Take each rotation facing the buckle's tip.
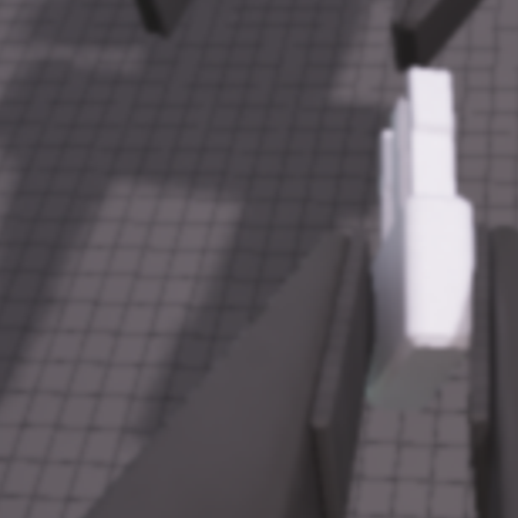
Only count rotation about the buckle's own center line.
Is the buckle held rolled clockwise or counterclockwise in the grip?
counterclockwise
